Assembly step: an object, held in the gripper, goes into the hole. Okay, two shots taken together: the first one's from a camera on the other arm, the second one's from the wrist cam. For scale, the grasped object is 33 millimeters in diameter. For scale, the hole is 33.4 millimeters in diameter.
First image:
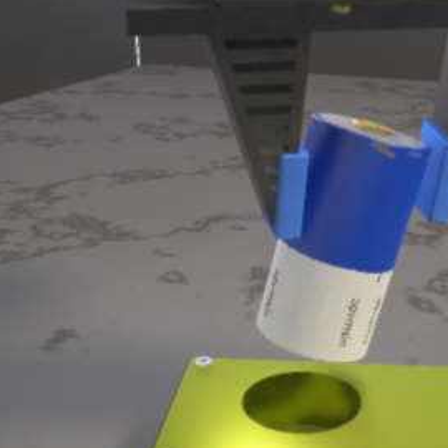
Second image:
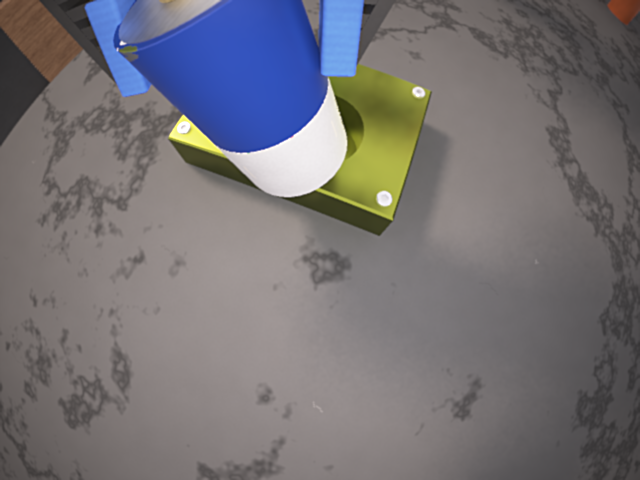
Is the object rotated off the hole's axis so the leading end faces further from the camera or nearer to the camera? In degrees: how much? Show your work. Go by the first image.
If it were straight, the object would be seen about 64° from end-on
It's seen about 69° from end-on
Its rear end leans 69 - 64 = 5° further from the camera, so its leading end points nearer to the camera
Final answer: 5 degrees nearer

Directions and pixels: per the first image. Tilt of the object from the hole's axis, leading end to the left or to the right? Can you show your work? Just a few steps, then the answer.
Leading end at [311, 336]
50 mm back along its center line: [360, 170]
If it were straight, that would be at [313, 166]
The difference has a component of 47.9 px to the right
At about 3.76 px/mm, that's 47.9 / 3.76 = 12.7 mm
Its rear end leans asin(12.7 / 50) = 15° that way, so its leading end points to the left
Final answer: Left

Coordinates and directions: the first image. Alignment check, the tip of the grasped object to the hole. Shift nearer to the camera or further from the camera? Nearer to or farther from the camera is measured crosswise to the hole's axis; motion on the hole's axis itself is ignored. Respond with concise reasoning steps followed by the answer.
The first image: leading end at [311, 336], hole at [301, 400]
The second image: leading end at [294, 148], hole at [318, 126]
Let g be the gap along the axis, d the offset away from the first image's camera, and s the offset to the right in the first image
s ≈ 2.5 mm
In the first image it looks 18.6 mm out along the axis: 0.86 g + 0.51 d = 18.6
In the second image it looks -7.2 mm out along the axis: 0.56 g - 0.8 d + 0.22 s = -7.2
Solving: g = 11.2 mm, d = 17.5 mm
Final answer: Nearer
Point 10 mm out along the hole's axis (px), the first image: [302, 369]
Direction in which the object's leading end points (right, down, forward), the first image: [-0.27, 0.90, 0.36]
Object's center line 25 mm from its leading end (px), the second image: [264, 99]
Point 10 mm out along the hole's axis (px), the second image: [319, 110]
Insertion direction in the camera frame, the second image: [-0.04, 0.23, 0.97]
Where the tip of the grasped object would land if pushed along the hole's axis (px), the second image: [295, 164]
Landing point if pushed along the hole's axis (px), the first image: [311, 370]
